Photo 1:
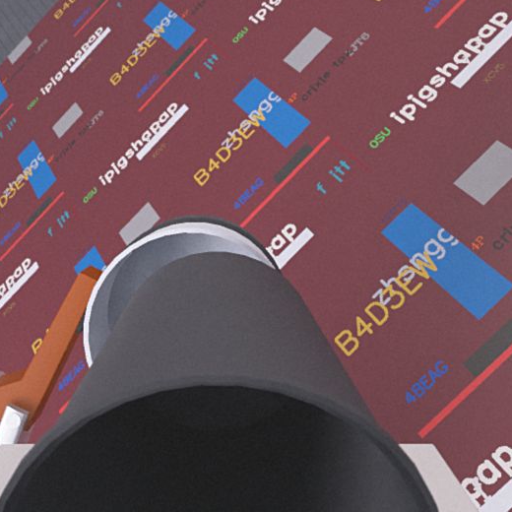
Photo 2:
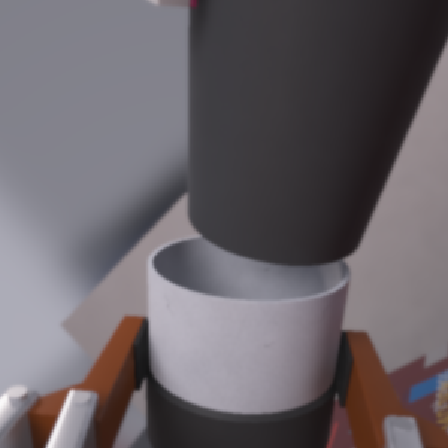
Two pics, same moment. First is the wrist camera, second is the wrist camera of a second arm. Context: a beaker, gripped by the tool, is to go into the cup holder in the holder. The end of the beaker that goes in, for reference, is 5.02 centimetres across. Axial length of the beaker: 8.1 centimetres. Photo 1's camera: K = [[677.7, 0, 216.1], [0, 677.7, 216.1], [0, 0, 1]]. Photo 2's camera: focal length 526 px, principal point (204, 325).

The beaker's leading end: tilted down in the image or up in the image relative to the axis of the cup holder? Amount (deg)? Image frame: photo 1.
Up, 11.9°
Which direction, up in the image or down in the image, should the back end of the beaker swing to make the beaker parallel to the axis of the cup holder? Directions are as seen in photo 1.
Up
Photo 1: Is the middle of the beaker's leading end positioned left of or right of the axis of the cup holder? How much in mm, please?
Right, 7.3 mm
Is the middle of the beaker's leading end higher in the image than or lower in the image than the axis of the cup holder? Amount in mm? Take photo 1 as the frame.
Lower, 0.1 mm
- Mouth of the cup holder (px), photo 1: (190, 334)
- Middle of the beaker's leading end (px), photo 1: (216, 344)
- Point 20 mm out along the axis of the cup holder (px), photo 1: (186, 352)
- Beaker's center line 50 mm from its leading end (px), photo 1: (216, 459)
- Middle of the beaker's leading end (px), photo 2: (274, 220)
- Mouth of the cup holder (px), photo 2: (248, 262)
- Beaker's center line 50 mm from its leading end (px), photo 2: (314, 24)
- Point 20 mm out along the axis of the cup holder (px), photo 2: (253, 194)
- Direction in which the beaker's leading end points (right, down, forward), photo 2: [-0.11, 0.79, 0.61]
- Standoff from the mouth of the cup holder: 12.0 mm
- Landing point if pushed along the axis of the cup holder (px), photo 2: (270, 260)
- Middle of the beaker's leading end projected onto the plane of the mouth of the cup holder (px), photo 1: (216, 334)
